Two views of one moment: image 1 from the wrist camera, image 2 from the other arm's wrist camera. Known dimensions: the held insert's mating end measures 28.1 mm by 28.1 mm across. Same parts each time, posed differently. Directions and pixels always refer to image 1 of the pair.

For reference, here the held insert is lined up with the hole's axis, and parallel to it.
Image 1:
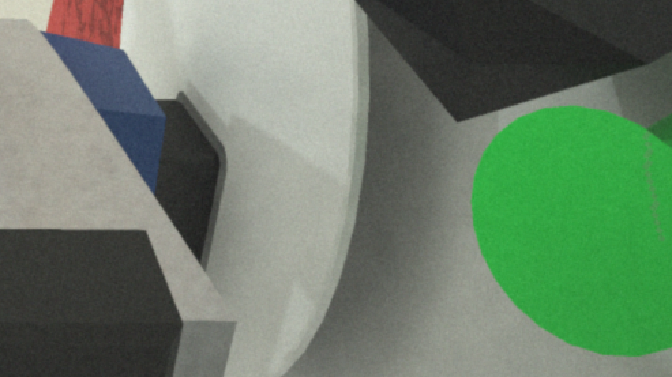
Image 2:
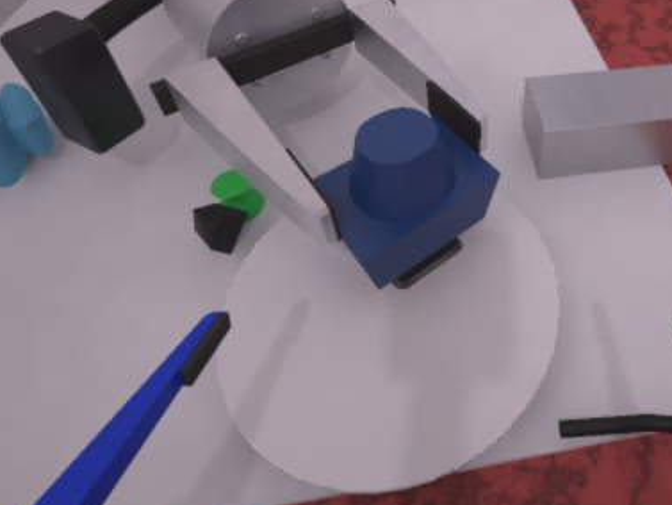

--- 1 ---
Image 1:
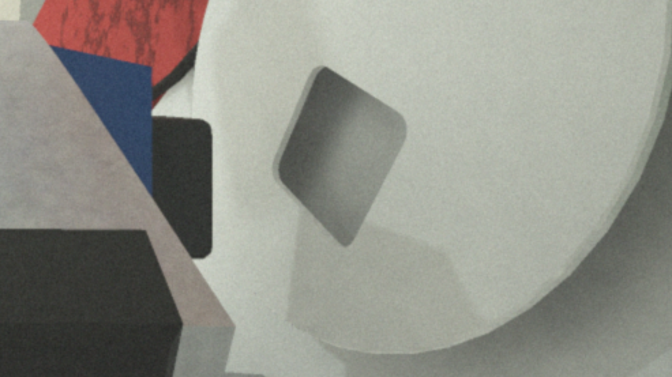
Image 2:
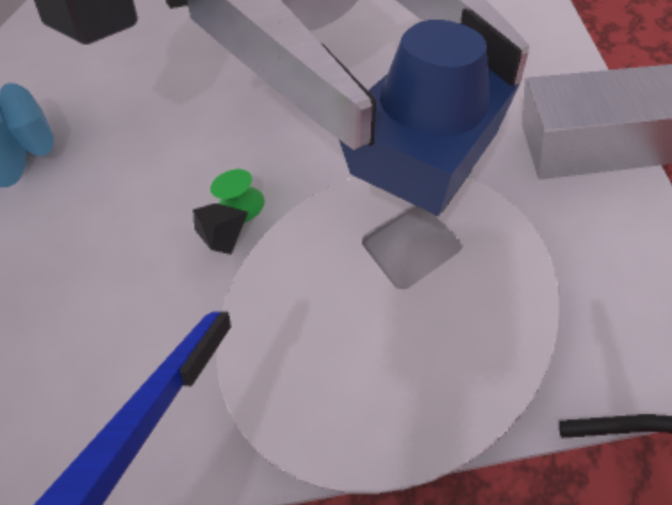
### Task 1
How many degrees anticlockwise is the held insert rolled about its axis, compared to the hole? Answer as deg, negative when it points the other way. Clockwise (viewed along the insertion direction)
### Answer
+25.4
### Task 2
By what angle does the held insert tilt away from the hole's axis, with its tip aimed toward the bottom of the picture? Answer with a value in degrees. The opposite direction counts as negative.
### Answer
-6.0
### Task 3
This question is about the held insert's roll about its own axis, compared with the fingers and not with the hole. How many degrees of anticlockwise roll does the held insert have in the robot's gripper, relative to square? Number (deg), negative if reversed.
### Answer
+25.4
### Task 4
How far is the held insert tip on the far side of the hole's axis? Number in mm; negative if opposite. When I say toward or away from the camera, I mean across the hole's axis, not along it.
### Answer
+3
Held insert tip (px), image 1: (188, 180)
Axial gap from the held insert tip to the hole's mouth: 31 mm
